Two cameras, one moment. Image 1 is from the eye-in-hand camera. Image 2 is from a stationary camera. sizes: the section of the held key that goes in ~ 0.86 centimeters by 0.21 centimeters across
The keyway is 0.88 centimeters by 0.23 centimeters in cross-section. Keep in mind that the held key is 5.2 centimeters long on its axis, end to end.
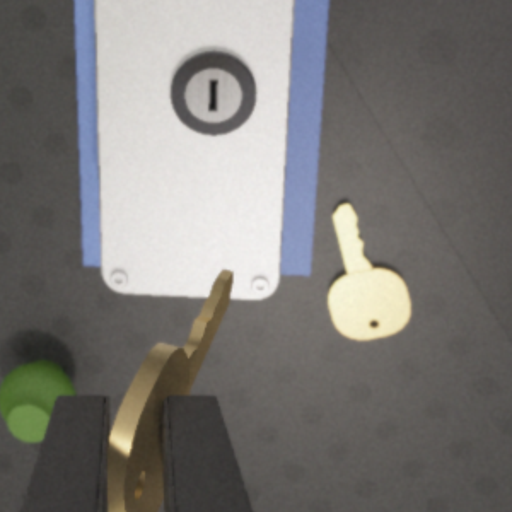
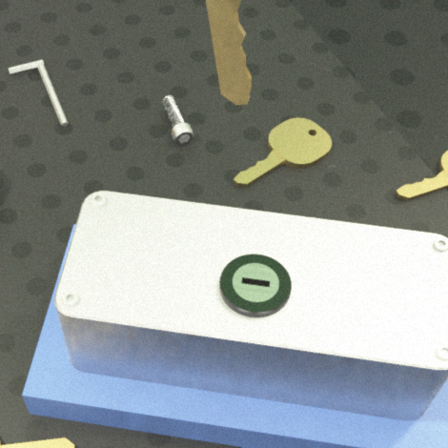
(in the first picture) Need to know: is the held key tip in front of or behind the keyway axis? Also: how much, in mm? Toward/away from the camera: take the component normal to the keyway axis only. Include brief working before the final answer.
The first picture: leading end at (228, 274), keyway at (213, 95)
The second picture: leading end at (242, 102), keyway at (255, 282)
Let g be the gap along the axis, d the offset away from the first picture's camera, and s the offset to the right in the first picture
s ≈ 5.9 mm
In the first picture it looks 32.2 mm out along the axis: 0.3 g + 0.95 d - 0.04 s = 32.2
In the second picture it looks 39.3 mm out along the axis: 0.56 g + 0.02 d - 0.83 s = 39.3
Solving: g = 78.6 mm, d = 9.3 mm
=> 9.3 mm behind
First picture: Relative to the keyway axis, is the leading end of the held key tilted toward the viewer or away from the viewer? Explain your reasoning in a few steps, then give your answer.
Leading end at (228, 274)
30 mm back along its center line: (170, 397)
If it were straight, that would be at (225, 370)
The difference has a component of 39.8 px away from the viewer
At about 5.42 px/mm, that's 39.8 / 5.42 = 7.3 mm
Its rear end leans asin(7.3 / 30) = 14° that way, so its leading end points toward the viewer
=> toward
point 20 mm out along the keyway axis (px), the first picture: (210, 120)
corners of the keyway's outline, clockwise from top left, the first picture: (209, 79), (218, 79), (217, 112), (208, 111)
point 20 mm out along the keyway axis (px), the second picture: (261, 244)
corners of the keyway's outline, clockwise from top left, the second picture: (242, 277), (270, 281), (269, 287), (241, 283)
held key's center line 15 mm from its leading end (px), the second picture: (233, 37)
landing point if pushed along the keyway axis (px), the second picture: (224, 292)
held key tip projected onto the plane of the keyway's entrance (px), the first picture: (233, 130)
